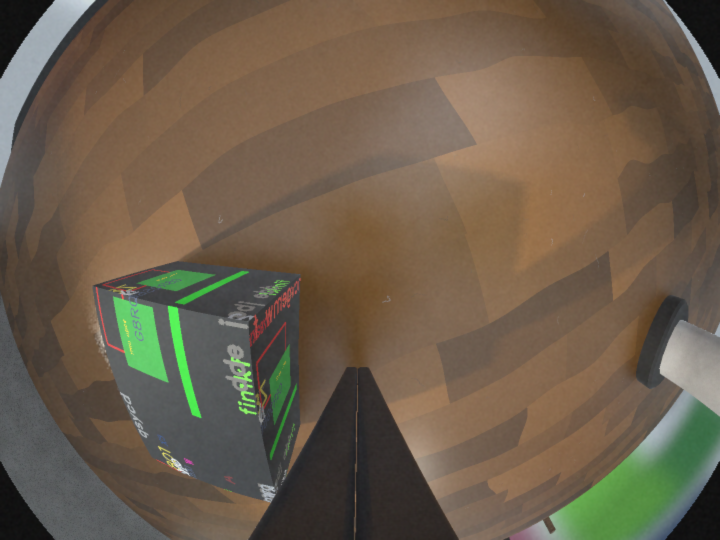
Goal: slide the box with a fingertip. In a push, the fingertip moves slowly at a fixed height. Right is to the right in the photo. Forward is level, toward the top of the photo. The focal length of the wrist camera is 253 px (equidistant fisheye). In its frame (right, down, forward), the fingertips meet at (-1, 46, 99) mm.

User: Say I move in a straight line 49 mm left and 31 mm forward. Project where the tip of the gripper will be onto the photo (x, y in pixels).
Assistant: (235, 309)

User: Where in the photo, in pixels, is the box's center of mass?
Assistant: (210, 379)

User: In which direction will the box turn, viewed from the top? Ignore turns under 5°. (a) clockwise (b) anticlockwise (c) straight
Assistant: b

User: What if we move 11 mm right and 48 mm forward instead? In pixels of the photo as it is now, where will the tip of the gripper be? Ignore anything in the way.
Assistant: (388, 265)

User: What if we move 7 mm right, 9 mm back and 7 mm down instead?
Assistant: (372, 387)
